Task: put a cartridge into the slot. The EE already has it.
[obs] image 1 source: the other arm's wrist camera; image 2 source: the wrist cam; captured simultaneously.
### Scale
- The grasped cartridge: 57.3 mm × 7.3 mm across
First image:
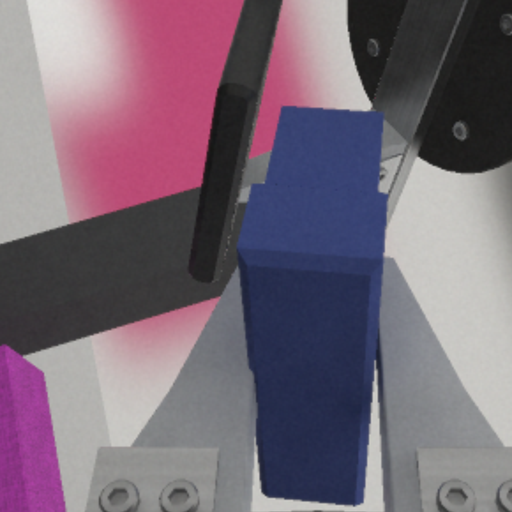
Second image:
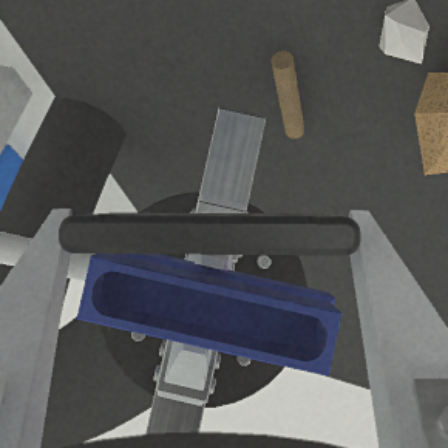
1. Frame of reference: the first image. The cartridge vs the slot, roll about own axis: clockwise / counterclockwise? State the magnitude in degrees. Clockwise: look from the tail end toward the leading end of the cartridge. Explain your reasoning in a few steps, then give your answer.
Across its leading end, its midline runs from (206, 197) to (228, 202)
Matched to the slot, that would run from (206, 199) to (228, 200)
So it's rolled about 12° counterclockwise
So: 12° counterclockwise
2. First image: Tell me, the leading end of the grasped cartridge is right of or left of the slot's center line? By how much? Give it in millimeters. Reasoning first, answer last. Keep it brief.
Leading end at (217, 200), slot at (330, 245)
Gap along the axis ≈ 6.4 mm
Pushed straight in, it lands at (210, 223)
Its miss has a component of 121.9 px left
Scale that way ≈ 5.29 px/mm
Offset = 121.9 / 5.29 = 23.0 mm
So: 23.0 mm left
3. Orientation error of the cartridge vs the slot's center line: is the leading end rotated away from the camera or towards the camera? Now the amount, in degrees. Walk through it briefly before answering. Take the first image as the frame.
Leading end at (217, 200)
30 mm back along its center line: (243, 101)
If it were straight, that would be at (243, 104)
The difference has a component of 3.6 px towards the camera
At about 3.54 px/mm, that's 3.6 / 3.54 = 1.0 mm
Its tail end leans asin(1.0 / 30) = 2° that way, so its leading end points away from the camera
So: 2° away
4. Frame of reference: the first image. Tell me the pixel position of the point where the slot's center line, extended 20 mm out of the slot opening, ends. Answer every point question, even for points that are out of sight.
(339, 174)
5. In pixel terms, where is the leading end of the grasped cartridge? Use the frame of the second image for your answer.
(214, 227)
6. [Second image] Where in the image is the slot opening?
(208, 316)
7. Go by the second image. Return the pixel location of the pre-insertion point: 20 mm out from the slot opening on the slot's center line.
(208, 329)
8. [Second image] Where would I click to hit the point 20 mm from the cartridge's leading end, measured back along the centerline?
(212, 230)
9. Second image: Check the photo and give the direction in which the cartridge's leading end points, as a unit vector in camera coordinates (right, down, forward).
[0.05, 0.07, 1.00]
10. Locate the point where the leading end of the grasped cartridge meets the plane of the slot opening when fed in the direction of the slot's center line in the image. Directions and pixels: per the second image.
(214, 226)
